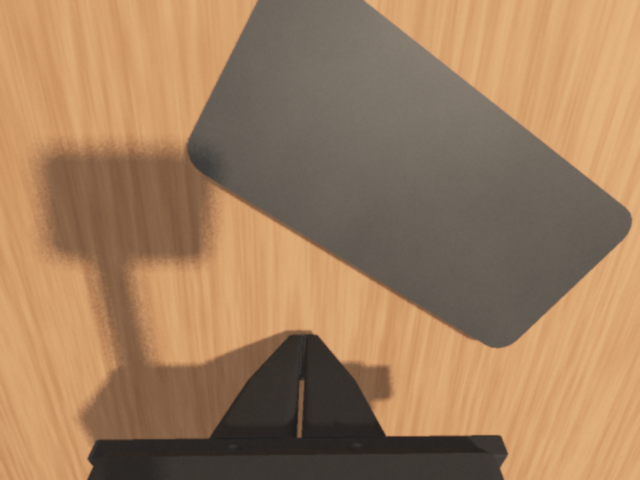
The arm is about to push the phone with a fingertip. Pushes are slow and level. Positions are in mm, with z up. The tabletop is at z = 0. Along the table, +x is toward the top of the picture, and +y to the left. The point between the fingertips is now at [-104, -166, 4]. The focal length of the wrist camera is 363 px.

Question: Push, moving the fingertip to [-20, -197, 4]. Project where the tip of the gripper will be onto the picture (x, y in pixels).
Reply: [396, 121]

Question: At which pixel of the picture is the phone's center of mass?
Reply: [414, 187]

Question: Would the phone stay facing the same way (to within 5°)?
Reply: No
